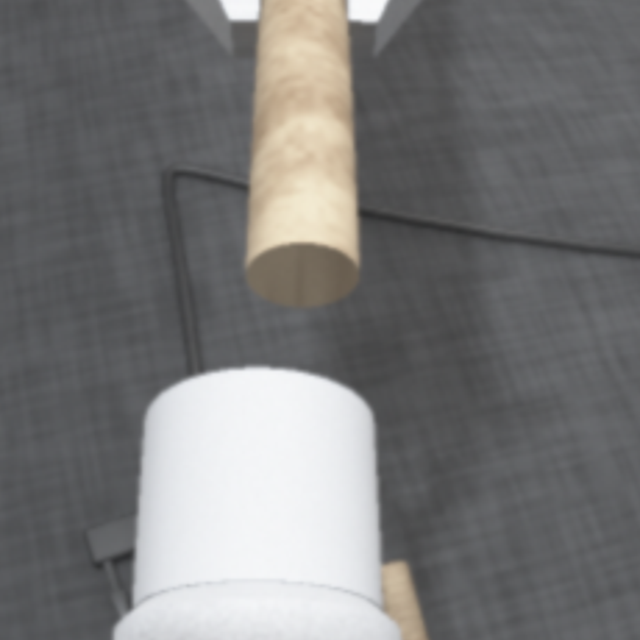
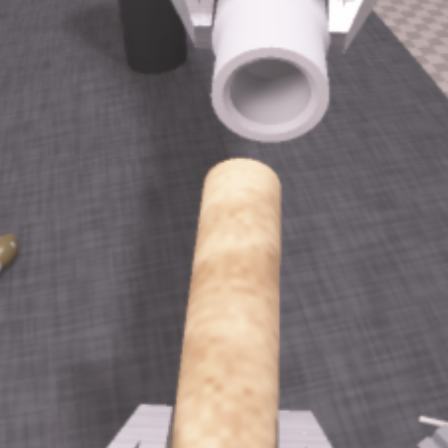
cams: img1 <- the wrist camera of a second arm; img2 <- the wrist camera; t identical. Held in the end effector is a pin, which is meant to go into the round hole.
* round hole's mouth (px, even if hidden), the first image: [259, 428]
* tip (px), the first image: [302, 276]
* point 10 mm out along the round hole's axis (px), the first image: [260, 342]
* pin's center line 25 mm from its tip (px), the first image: [303, 121]
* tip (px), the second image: [242, 188]
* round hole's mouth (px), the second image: [270, 97]
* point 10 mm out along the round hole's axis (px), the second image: [270, 129]
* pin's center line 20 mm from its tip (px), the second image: [235, 280]
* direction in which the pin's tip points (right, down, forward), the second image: [0.02, -0.75, 0.66]
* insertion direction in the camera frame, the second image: [0.01, -0.78, 0.63]
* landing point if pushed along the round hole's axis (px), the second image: [246, 111]
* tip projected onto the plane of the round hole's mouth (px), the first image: [305, 445]
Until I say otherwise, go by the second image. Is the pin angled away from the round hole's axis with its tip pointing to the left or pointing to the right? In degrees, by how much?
right, 1°
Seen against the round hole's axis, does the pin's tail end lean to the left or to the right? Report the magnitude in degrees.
left, 1°
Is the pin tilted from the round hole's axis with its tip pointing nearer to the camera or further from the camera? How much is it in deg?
further, 2°
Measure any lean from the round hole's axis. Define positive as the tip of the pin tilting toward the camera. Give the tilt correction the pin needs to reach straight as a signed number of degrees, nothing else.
2
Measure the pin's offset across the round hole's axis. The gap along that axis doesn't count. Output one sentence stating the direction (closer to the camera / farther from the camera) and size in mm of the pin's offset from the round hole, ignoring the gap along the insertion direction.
The pin is 4 mm farther from the camera.
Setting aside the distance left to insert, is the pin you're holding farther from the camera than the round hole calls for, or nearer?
Farther
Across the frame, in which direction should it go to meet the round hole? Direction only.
right
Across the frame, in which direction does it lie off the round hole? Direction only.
left
